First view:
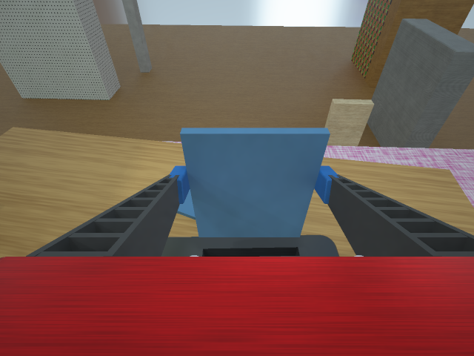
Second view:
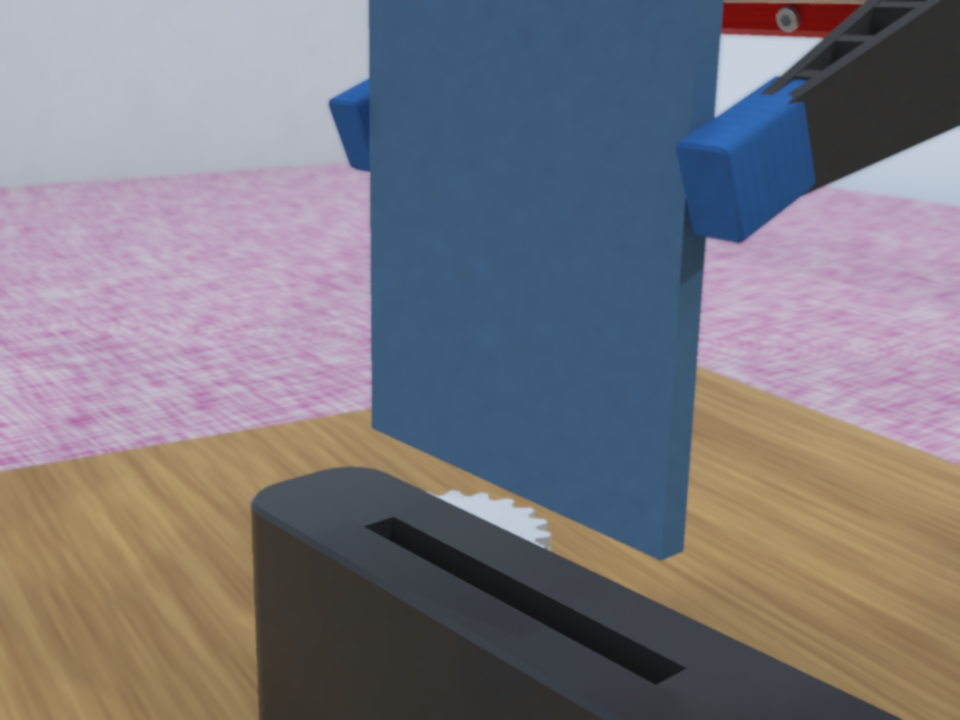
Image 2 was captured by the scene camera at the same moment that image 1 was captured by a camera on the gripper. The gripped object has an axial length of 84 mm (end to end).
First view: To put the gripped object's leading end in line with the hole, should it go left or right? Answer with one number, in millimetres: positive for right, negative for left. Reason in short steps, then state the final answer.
Lower end at (249,234), hole at (250,252)
Gap along the axis ≈ 20.1 mm
Pushed straight in, it lands at (248,250)
Its miss has a component of 2.6 px left
Scale that way ≈ 1.35 px/mm
Offset = 2.6 / 1.35 = 1.9 mm
Answer: +1.9
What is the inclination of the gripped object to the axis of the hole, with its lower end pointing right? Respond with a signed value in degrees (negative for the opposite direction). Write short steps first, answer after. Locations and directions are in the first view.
Lower end at (249,234)
50 mm back along its center line: (252,182)
If it were straight, that would be at (252,182)
The difference has a component of 0.0 px right
At about 1.81 px/mm, that's 0.0 / 1.81 = 0.0 mm
Its tail end leans asin(0.0 / 50) = 0° that way
Answer: 0
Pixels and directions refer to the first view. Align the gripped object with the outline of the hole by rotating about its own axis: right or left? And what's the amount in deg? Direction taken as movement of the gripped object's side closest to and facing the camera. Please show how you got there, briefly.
Across its lower end, its midline runs from (199,234) to (299,234)
Matched to the hole, that would run from (199,235) to (298,233)
So it's rolled about 1° left
Answer: right, 1°
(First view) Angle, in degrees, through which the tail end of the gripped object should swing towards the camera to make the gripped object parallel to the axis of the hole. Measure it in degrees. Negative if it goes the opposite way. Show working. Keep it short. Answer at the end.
If it were straight, the gripped object would be seen about 34° from end-on
It's seen about 34° from end-on
Its tail end leans 34 - 34 = 0°
Answer: 0
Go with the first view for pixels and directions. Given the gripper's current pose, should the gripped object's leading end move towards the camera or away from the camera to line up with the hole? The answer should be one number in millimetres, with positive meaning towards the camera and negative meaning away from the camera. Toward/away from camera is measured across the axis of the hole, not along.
+1.6
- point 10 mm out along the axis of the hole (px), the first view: (251,244)
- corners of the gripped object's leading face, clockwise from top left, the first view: (199,231), (298,231), (299,237), (198,237)
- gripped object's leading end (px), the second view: (508,483)
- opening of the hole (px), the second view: (506,589)
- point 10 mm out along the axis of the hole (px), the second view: (508,534)
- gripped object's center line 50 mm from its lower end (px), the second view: (517,171)
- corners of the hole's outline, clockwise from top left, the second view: (363,526), (393,516), (687,668), (655,685)
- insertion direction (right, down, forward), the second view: [-0.02, 0.96, 0.28]
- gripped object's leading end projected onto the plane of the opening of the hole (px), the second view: (505,596)
